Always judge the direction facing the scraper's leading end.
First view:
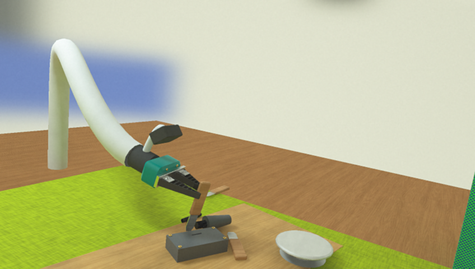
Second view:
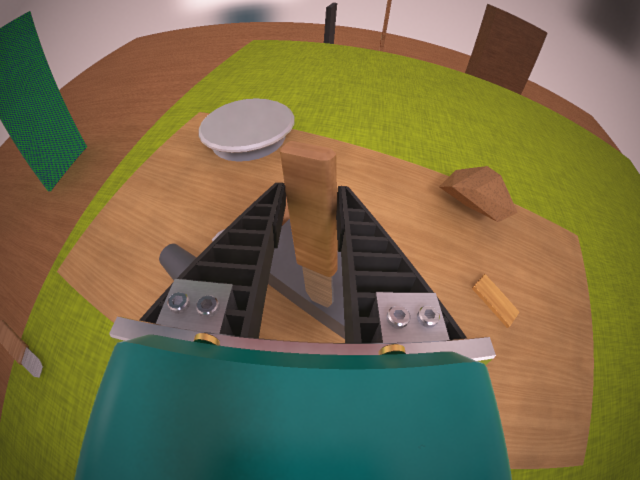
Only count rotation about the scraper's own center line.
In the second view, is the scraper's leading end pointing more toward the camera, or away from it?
away
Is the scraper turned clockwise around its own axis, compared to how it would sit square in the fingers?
no
